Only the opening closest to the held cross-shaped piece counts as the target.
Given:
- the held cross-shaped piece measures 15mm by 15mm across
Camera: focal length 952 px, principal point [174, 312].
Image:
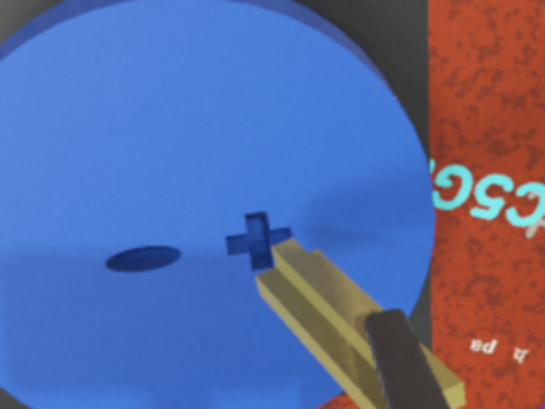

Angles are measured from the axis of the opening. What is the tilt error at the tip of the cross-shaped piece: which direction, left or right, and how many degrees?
Left, 18.3°
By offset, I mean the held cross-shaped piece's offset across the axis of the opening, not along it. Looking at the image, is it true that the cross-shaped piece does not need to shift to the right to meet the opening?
Yes
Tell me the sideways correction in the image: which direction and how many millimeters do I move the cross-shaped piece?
Left, 4.8 mm
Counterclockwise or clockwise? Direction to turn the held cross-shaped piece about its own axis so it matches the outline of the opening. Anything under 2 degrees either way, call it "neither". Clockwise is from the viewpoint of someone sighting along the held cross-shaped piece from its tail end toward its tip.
clockwise
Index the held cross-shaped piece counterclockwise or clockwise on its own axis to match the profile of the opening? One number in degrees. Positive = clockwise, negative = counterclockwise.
5.5
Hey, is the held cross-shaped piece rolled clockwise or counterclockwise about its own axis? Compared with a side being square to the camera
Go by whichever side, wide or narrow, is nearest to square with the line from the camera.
clockwise
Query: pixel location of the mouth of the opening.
[259, 241]
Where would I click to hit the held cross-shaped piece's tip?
[288, 271]
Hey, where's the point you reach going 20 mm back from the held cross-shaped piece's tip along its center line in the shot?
[331, 315]
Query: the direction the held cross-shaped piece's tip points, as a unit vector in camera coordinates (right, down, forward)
[-0.33, -0.47, 0.82]
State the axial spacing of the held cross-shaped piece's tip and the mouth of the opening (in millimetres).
14.3
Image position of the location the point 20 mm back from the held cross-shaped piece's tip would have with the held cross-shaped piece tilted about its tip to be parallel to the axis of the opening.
[301, 324]
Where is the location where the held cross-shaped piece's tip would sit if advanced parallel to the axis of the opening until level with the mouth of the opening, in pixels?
[280, 238]
